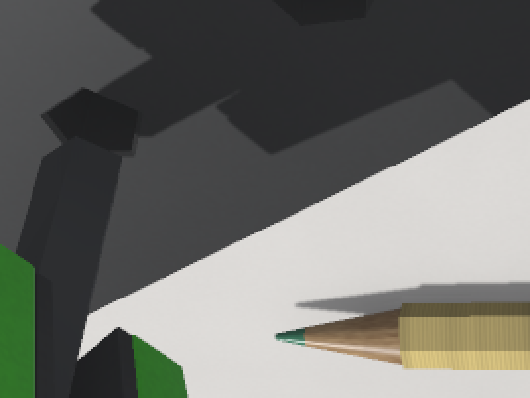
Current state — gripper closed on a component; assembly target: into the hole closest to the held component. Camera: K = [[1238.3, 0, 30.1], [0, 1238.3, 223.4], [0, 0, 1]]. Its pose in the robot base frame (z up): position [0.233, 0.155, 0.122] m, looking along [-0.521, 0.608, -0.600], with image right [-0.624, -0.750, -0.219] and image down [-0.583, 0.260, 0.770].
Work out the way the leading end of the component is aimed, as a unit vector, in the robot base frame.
[0.00, 0.00, -1.00]
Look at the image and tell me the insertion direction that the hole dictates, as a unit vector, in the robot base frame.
[0.00, 0.00, -1.00]
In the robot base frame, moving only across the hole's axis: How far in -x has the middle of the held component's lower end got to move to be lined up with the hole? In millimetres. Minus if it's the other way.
-0.1
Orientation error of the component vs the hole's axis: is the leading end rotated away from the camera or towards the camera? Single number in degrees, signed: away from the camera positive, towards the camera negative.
0
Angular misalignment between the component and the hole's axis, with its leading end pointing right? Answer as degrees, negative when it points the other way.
0
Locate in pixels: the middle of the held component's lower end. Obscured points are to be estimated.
(85, 165)
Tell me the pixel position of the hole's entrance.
(94, 126)
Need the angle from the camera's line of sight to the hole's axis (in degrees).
48°
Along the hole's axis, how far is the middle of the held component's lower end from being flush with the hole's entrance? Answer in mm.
6.0 mm
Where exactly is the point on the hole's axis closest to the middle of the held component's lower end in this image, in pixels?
(84, 165)
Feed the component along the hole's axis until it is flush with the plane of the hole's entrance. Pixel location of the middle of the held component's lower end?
(95, 127)
